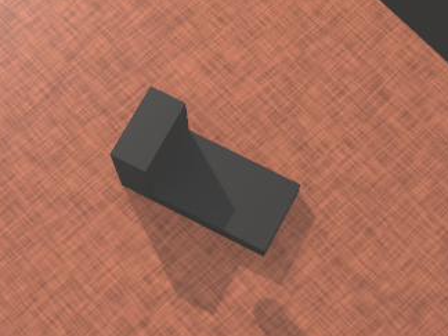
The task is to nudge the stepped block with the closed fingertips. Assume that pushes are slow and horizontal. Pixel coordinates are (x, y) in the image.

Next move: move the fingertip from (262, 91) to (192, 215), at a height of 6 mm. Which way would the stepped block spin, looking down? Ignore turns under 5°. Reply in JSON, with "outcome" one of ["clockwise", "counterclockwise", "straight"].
{"outcome": "clockwise"}
